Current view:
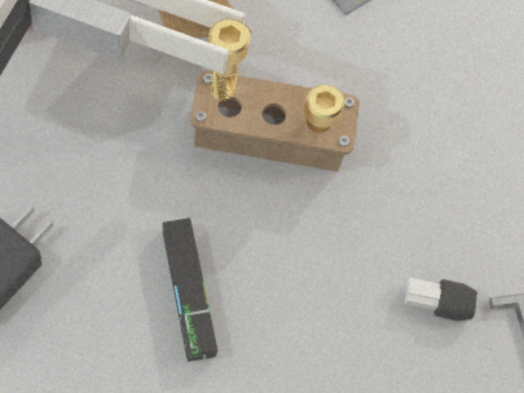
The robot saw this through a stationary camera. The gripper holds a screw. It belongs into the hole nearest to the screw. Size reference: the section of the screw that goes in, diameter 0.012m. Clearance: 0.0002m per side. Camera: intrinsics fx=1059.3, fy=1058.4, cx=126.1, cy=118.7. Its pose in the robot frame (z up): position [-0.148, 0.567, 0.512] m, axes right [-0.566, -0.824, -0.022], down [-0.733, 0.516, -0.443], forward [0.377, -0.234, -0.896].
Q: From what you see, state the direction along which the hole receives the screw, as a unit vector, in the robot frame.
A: [0.00, 0.00, -1.00]

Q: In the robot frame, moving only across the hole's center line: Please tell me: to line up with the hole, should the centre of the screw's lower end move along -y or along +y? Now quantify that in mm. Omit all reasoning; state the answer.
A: -y, 4.2 mm

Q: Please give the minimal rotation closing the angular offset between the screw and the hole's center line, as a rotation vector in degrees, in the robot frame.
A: [0, 0, 0]

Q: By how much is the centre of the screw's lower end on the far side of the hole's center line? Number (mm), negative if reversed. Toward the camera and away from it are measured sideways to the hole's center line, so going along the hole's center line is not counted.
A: -1.3
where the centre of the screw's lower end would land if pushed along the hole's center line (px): [220, 107]
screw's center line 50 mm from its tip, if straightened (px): [229, 38]

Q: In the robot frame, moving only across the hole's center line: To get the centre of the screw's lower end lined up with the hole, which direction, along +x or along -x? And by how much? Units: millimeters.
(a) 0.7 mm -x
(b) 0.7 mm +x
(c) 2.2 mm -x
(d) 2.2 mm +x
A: c
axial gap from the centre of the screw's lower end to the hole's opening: 19.0 mm
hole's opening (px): [229, 106]
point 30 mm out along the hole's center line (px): [233, 78]
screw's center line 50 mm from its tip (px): [229, 38]
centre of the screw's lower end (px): [222, 90]
